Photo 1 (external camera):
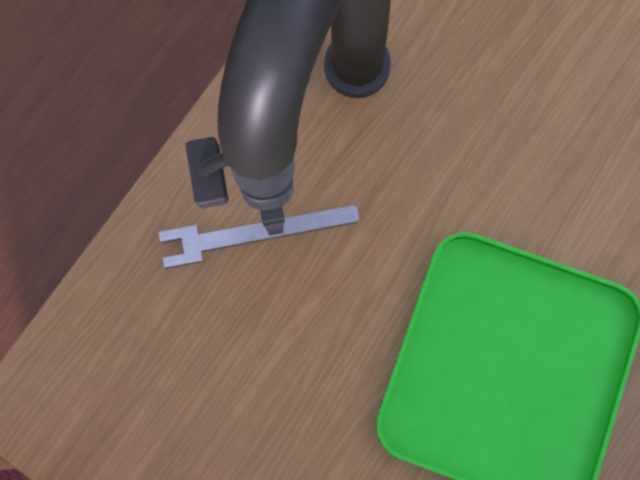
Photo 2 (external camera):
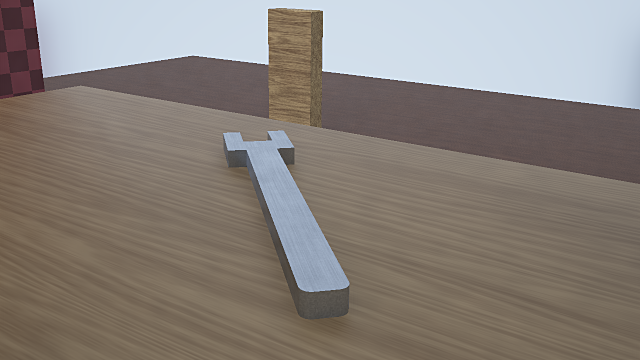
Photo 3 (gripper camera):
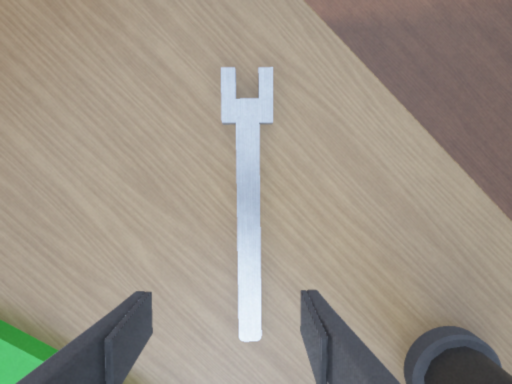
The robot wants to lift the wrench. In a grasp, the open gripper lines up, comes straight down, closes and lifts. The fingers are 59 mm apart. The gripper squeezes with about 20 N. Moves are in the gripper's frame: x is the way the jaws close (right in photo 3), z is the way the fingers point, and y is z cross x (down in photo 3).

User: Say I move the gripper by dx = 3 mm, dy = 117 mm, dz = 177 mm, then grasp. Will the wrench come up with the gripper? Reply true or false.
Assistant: false

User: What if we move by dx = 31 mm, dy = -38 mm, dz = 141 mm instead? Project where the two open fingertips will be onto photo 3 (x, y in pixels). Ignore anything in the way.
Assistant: [241, 192] and [310, 192]
